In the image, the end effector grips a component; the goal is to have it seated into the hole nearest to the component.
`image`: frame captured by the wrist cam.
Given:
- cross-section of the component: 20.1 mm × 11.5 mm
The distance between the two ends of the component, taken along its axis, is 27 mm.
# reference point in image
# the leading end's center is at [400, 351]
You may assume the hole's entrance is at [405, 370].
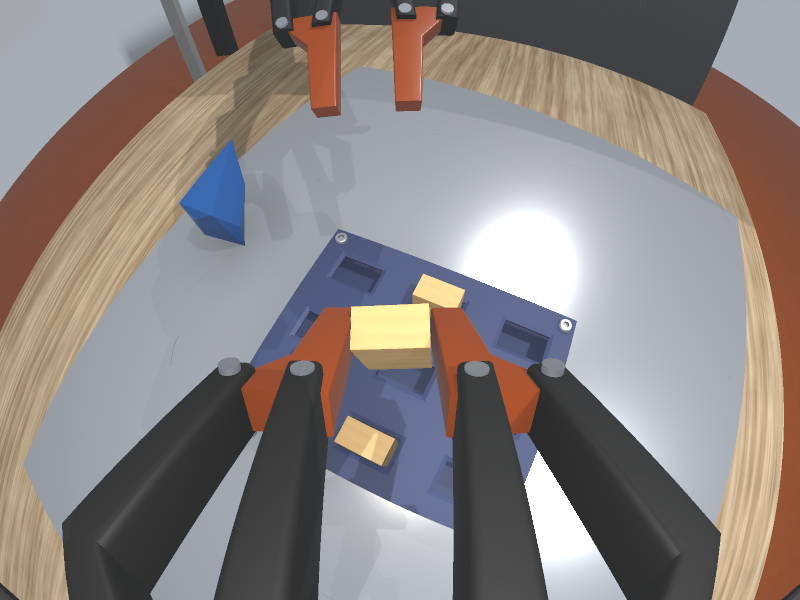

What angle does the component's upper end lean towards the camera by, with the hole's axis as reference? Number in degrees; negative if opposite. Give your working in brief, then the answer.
Leading end at [400, 351]
20 mm back along its center line: [392, 334]
If it were straight, that would be at [396, 327]
The difference has a component of 6.2 px nearer to the camera
At about 3.43 px/mm, that's 6.2 / 3.43 = 1.8 mm
Its upper end leans asin(1.8 / 20) = 5° that way, so its leading end points further from the camera
Final answer: 5
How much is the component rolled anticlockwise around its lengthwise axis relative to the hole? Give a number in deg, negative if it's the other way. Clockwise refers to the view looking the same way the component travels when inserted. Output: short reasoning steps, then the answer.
Across its leading end, its midline runs from [369, 352] to [431, 350]
Matched to the hole, that would run from [372, 339] to [428, 363]
So it's rolled about 26° anticlockwise
Final answer: 26
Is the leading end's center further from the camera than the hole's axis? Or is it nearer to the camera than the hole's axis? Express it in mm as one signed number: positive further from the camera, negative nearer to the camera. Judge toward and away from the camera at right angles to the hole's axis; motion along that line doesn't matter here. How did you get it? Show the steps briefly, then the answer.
Leading end at [400, 351], hole at [405, 370]
Gap along the axis ≈ 38.5 mm
Pushed straight in, it lands at [404, 380]
Its miss has a component of 9.9 px nearer to the camera
Scale that way ≈ 2.24 px/mm
Offset = 9.9 / 2.24 = 4.4 mm
Final answer: -4.4
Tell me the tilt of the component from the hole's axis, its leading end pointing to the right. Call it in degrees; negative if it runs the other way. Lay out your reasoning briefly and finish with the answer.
Leading end at [400, 351]
20 mm back along its center line: [392, 334]
If it were straight, that would be at [396, 327]
The difference has a component of 4.6 px to the left
At about 3.72 px/mm, that's 4.6 / 3.72 = 1.2 mm
Its upper end leans asin(1.2 / 20) = 3° that way, so its leading end points to the right
Final answer: 3
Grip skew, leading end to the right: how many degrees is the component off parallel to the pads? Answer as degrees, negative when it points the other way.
6
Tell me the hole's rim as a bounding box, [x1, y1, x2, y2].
[374, 346, 435, 395]
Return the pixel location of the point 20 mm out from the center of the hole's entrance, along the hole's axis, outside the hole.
[403, 356]
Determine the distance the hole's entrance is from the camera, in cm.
15.1 cm
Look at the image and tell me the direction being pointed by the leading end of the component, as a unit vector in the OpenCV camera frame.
[0.10, 0.37, 0.92]
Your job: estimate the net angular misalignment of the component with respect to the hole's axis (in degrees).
6°
